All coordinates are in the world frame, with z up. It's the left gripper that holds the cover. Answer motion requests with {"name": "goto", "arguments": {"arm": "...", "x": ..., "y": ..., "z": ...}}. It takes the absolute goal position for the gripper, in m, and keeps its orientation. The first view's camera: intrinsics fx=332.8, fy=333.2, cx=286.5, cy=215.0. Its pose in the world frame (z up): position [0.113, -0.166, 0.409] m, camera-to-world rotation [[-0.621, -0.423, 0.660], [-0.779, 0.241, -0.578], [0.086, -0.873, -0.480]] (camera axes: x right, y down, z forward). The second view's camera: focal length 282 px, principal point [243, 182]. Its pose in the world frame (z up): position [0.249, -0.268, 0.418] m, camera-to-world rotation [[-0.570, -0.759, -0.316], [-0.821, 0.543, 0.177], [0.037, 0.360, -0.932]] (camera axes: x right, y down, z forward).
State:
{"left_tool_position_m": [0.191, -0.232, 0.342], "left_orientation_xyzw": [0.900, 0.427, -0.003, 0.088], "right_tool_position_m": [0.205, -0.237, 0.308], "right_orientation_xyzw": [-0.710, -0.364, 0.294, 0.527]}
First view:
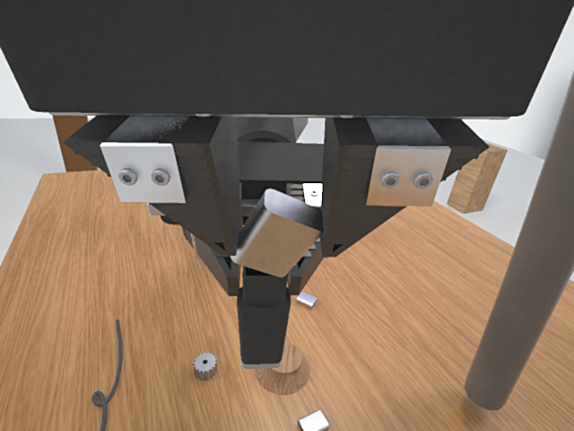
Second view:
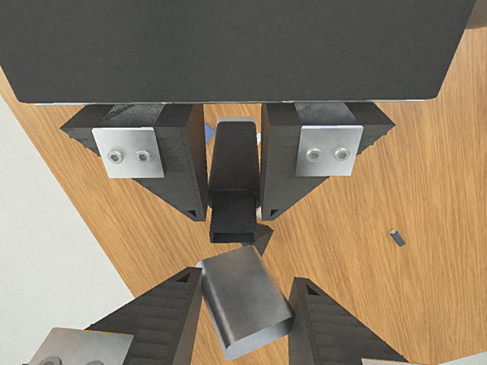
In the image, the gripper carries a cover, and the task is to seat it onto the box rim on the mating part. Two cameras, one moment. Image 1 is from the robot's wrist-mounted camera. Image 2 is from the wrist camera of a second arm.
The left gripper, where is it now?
[0.191, -0.232, 0.342]
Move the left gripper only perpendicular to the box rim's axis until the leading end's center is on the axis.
{"name": "goto", "arguments": {"arm": "left", "x": 0.191, "y": -0.235, "z": 0.343}}
